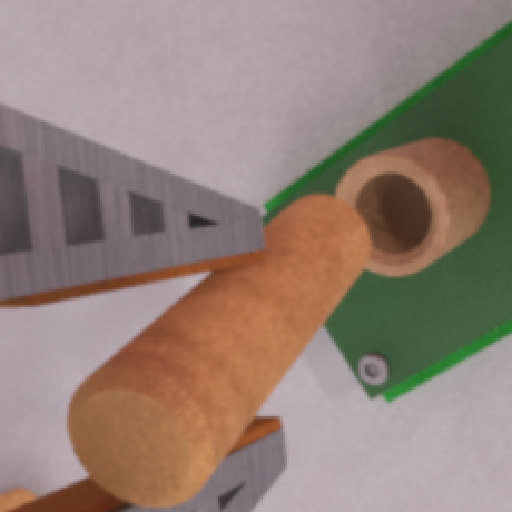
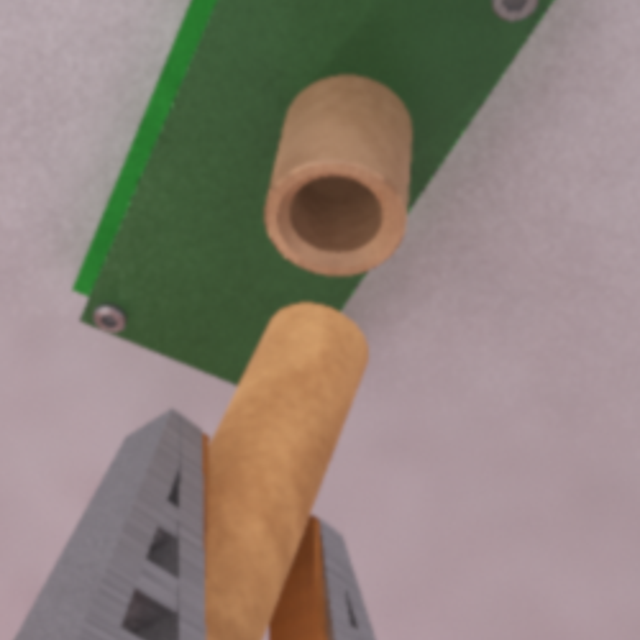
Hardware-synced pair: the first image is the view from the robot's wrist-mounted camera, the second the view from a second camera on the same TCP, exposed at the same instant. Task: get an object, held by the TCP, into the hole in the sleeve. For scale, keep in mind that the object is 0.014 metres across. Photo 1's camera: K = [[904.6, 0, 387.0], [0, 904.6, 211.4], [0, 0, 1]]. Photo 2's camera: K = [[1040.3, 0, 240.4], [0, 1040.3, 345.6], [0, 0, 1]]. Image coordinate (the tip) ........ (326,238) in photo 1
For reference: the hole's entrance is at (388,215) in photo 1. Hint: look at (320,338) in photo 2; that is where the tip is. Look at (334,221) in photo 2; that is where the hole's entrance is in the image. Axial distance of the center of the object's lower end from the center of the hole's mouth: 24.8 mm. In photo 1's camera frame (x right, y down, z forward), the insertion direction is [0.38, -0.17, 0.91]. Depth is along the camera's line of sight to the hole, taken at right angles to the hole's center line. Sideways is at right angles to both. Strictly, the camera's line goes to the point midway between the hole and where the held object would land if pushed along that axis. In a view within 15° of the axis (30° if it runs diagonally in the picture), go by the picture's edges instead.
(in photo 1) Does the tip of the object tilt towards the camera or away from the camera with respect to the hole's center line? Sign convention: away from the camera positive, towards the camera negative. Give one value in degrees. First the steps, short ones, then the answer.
Tip at (326,238)
50 mm back along its center line: (166,408)
If it were straight, that would be at (92,345)
The difference has a component of 34.3 px towards the camera
At about 8.25 px/mm, that's 34.3 / 8.25 = 4.2 mm
Its back end leans asin(4.2 / 50) = 5° that way, so its tip points away from the camera
Final answer: 5

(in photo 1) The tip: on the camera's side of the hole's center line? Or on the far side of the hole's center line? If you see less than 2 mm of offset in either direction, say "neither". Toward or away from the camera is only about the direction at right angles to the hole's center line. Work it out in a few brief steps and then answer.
Photo 1: tip at (326,238), hole at (388,215)
Photo 2: tip at (320,338), hole at (334,221)
Let g be the gap along the axis, d the offset away from photo 1's camera, and s the offset downward in photo 1
s ≈ -0.9 mm
In photo 1 it looks 9.6 mm out along the axis: 0.42 g + 0.91 d + 0.01 s = 9.6
In photo 2 it looks 15.6 mm out along the axis: 0.59 g - 0.71 d - 0.38 s = 15.6
Solving: g = 24.8 mm, d = -0.9 mm
Final answer: neither

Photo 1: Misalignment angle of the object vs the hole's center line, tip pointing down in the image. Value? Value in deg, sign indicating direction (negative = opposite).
-9
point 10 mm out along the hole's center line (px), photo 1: (365,226)
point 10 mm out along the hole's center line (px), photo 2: (328,263)
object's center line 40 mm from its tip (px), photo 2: (216,575)
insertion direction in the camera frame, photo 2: [0.15, -0.68, 0.72]
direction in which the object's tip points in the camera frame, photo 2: [0.33, -0.63, 0.70]
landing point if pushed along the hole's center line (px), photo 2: (336,228)
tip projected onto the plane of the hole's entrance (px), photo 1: (390,208)
